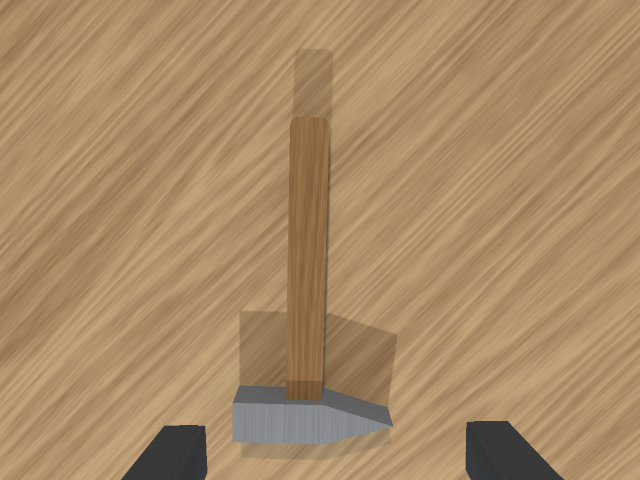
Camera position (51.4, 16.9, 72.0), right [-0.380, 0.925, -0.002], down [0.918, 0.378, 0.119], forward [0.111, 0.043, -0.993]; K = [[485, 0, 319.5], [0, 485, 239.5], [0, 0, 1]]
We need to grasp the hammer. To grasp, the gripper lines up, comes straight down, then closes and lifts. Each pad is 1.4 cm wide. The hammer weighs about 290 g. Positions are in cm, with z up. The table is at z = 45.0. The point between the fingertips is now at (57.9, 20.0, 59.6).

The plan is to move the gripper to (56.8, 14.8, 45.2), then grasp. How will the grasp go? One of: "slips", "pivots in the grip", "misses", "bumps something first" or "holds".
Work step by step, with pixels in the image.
Open fingertips: (185, 257) and (311, 255)
Their height above the table: 0.2 cm
Way in: a finger hits the hammer at (311, 271).
Answer: bumps something first

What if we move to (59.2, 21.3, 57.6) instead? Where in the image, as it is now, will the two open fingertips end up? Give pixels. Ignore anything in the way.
(243, 465) and (464, 462)

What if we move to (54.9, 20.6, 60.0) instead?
(265, 365) and (538, 361)
